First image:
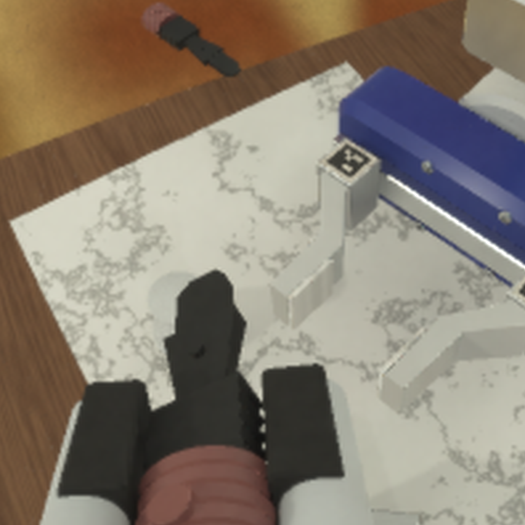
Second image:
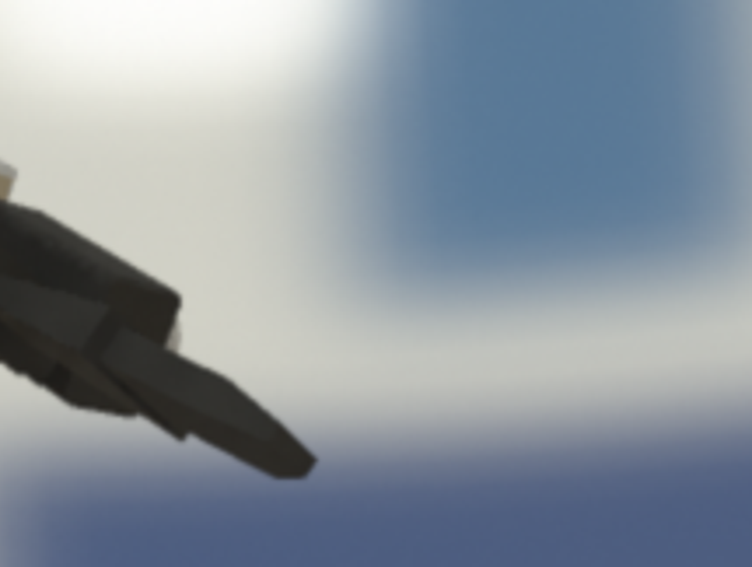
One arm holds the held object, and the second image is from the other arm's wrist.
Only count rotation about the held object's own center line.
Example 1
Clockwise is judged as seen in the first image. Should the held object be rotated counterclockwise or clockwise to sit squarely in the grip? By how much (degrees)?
Clockwise, 23°
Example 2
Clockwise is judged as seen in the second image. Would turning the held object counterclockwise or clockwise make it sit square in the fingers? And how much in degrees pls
Counterclockwise, 23°
